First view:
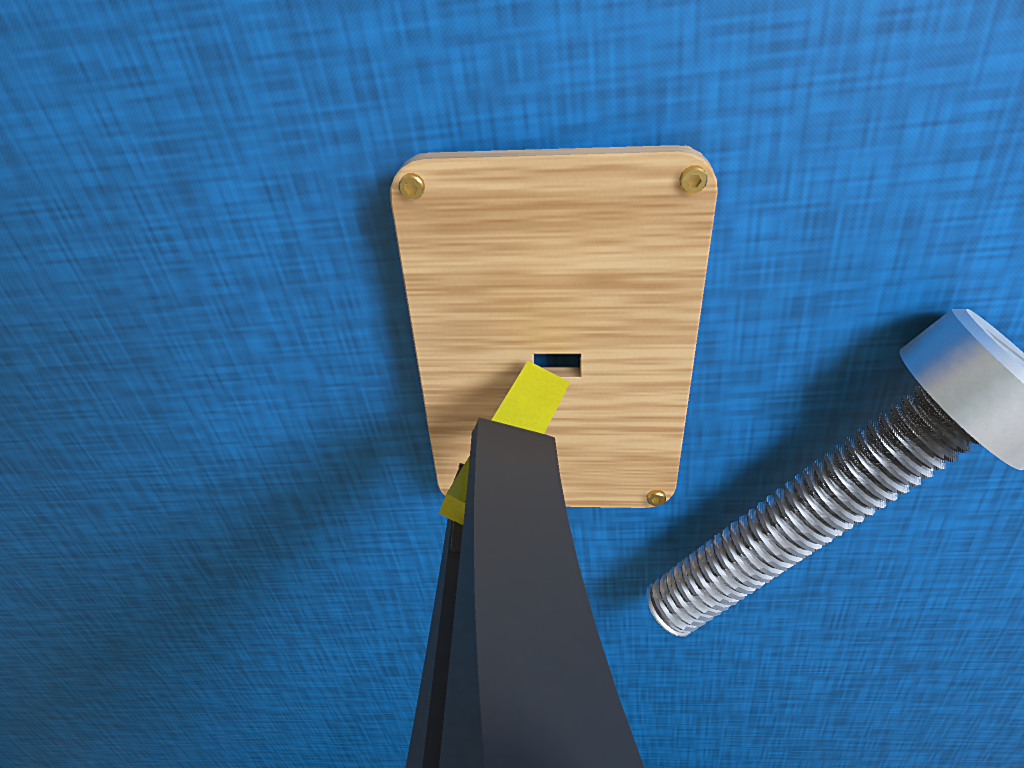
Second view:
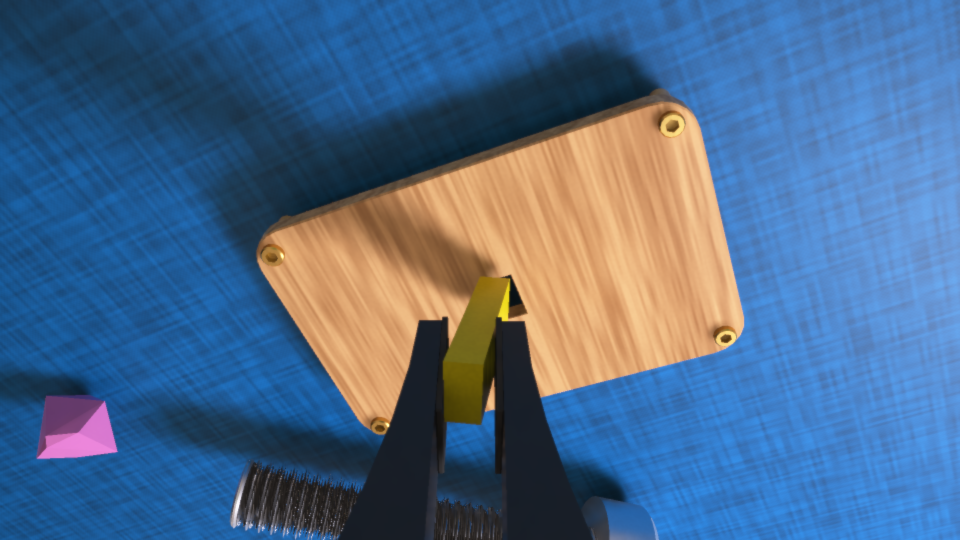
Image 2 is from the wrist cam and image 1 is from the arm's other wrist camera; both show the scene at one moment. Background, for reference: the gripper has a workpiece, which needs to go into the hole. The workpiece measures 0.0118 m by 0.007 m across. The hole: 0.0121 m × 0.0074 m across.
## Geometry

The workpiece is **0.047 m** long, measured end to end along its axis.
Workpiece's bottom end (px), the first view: [544, 381]
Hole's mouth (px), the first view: [556, 366]
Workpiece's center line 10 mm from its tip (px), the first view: [531, 404]
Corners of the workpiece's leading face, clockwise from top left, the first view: [527, 360], [570, 382], [560, 400], [519, 379]
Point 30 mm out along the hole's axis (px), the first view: [554, 445]
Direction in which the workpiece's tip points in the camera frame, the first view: [0.35, -0.57, 0.74]
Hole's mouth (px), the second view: [504, 298]
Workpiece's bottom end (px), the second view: [494, 301]
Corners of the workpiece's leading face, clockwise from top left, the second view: [480, 276], [509, 278], [507, 325], [478, 322]
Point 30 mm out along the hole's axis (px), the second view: [504, 382]
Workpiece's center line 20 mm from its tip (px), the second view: [482, 333]
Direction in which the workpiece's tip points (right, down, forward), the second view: [0.13, -0.30, 0.95]
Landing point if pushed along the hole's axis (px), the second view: [494, 290]
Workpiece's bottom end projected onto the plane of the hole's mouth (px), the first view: [544, 371]

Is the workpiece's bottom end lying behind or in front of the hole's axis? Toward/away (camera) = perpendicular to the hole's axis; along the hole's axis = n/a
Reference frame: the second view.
In front

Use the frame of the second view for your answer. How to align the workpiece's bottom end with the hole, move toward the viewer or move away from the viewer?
Away

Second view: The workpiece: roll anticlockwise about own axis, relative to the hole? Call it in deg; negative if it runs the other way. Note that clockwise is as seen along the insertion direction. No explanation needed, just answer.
-21

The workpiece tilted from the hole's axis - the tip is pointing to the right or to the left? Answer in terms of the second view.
Right

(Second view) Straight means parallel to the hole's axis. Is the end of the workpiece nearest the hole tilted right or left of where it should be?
right

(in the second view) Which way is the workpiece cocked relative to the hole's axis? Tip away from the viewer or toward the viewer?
Away

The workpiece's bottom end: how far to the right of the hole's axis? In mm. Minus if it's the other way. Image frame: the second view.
-3

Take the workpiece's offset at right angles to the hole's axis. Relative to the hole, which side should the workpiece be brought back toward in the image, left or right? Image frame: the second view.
Right
